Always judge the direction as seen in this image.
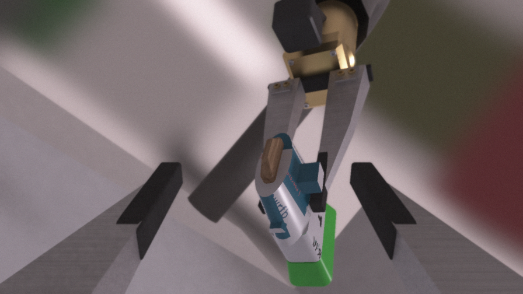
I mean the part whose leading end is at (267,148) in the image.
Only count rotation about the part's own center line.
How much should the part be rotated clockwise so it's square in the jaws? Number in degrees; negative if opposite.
2
